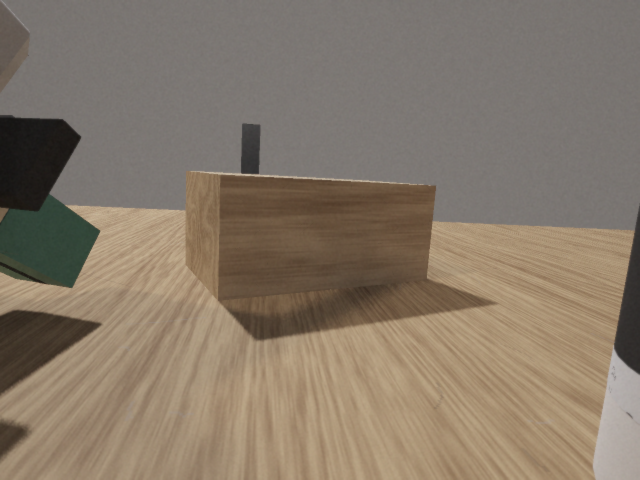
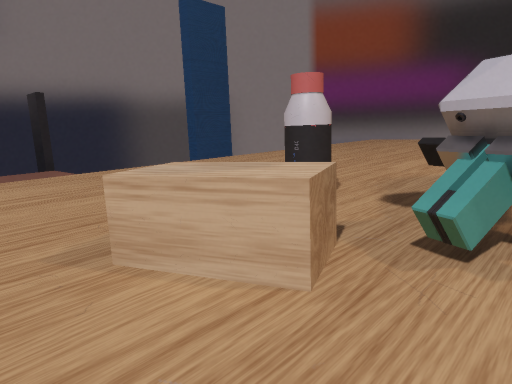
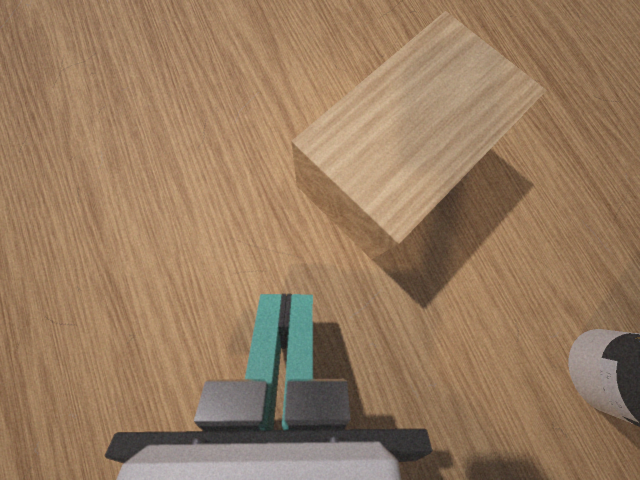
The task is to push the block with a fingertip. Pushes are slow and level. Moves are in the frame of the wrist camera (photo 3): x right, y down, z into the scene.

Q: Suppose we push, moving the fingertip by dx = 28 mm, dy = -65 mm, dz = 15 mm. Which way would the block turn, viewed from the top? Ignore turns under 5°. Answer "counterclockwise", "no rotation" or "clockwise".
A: clockwise

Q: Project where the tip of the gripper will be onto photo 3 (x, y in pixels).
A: [345, 173]

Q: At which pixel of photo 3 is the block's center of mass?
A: [405, 144]

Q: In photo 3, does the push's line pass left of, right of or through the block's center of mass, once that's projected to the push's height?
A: Left of it
